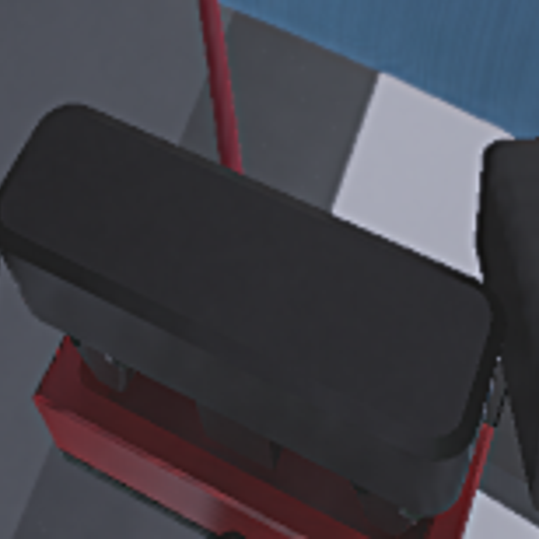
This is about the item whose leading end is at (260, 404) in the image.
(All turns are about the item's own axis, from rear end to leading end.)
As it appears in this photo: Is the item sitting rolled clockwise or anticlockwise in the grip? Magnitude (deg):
27 deg clockwise
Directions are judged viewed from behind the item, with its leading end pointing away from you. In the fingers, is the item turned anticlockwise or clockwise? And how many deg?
27 deg clockwise
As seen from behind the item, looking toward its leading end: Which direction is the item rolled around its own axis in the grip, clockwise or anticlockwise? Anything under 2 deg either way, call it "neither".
clockwise
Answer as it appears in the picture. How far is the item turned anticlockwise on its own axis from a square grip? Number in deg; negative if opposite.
-27
